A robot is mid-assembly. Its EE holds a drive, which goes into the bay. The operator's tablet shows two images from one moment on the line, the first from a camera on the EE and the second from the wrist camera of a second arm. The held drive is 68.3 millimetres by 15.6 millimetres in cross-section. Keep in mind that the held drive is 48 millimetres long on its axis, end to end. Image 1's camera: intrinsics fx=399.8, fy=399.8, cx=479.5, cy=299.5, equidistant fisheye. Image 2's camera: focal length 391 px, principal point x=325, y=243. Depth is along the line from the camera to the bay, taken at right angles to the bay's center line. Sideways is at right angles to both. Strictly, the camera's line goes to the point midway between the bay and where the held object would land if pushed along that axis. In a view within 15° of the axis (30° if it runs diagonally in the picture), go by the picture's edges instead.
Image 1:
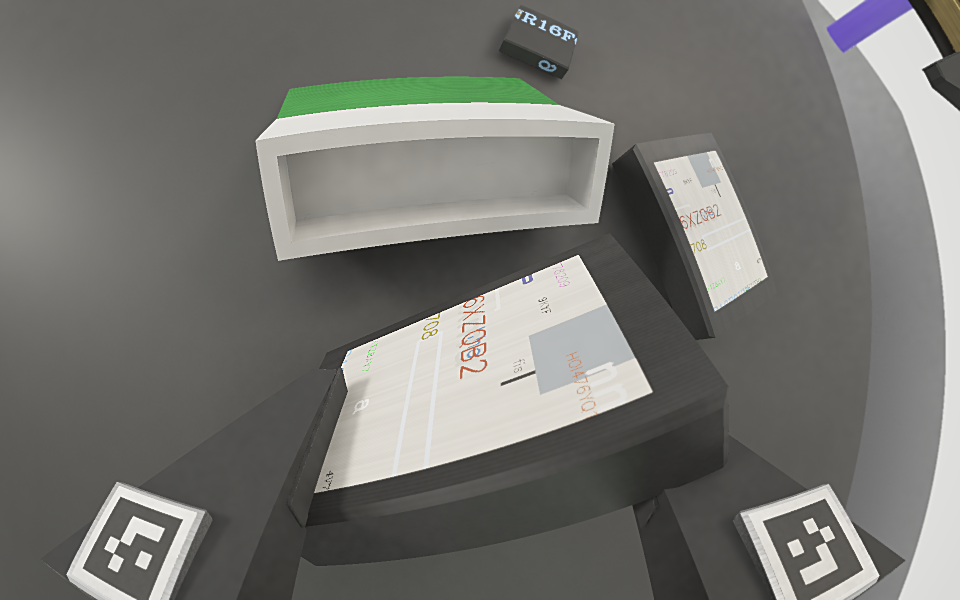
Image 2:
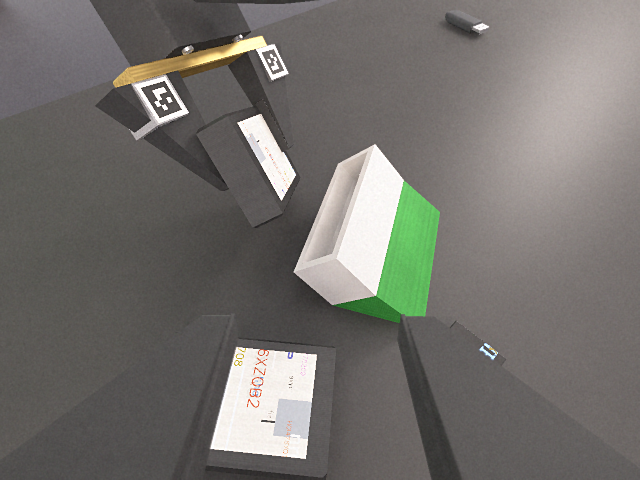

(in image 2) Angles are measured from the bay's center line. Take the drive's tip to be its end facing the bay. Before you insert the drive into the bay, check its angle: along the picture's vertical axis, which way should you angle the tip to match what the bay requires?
Up
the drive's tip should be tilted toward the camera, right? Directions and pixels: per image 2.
no
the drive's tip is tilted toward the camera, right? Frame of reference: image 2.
yes
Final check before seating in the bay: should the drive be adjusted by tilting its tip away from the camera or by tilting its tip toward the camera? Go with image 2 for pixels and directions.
It should be adjusted by tilting its tip 9° away from the camera.
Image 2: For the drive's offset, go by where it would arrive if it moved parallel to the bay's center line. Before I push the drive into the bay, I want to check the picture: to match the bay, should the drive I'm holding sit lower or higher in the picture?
higher
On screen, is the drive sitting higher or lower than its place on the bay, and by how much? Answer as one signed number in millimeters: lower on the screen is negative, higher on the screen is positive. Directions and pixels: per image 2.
-19.6 mm
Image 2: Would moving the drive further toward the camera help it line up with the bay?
Yes
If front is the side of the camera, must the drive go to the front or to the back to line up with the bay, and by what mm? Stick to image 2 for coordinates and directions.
To the front, 18.8 mm.
